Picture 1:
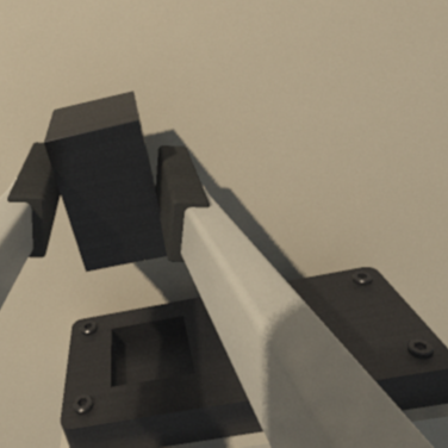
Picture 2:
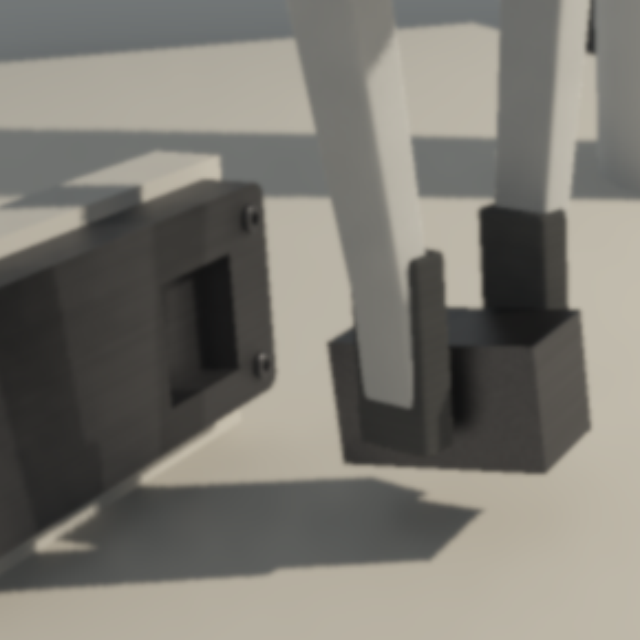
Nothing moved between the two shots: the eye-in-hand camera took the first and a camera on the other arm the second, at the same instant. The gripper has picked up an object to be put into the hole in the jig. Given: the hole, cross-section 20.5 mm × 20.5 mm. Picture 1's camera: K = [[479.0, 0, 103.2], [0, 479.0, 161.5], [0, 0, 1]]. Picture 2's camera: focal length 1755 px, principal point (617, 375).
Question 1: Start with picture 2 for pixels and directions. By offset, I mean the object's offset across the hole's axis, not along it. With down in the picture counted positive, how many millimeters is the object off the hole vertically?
5.7 mm

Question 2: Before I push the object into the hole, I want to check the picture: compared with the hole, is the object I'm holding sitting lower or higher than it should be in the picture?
lower

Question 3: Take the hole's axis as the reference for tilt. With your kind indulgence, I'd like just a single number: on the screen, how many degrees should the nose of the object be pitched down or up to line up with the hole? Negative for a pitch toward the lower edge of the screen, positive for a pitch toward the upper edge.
+4°

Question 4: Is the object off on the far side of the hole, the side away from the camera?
Yes

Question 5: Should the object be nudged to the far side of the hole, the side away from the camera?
No

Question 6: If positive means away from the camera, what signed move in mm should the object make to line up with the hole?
-1.6 mm
